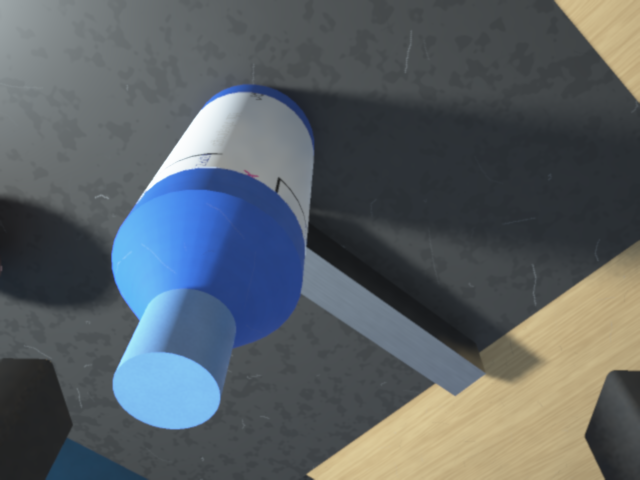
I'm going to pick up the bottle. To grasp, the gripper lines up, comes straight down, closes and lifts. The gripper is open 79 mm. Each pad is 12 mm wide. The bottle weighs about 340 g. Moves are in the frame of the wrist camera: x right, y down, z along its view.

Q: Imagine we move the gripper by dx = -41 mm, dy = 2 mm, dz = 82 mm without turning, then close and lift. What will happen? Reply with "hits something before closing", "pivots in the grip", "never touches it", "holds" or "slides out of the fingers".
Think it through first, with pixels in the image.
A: Open fingertips: (57, 322) and (319, 326)
Their height above the table: 154 mm
Way in: clear.
The fingers overlap it by 25 mm from their tips.
Width at the pads: 27 mm
Once gripped, the pads press on it head-on.
Weight: about 340 g
Center of mass: (232, 206), 2 mm horizontally from the middle of where it's gripped
The pads can hold that.
Answer: holds
